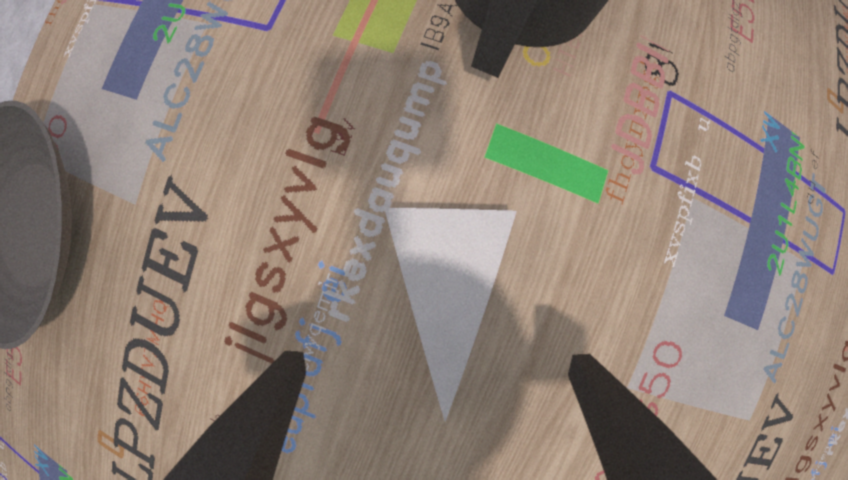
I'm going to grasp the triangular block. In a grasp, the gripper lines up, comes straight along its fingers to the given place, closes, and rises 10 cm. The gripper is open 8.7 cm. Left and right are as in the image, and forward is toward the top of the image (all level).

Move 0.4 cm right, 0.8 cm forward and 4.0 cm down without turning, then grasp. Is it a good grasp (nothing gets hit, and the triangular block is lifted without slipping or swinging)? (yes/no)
yes
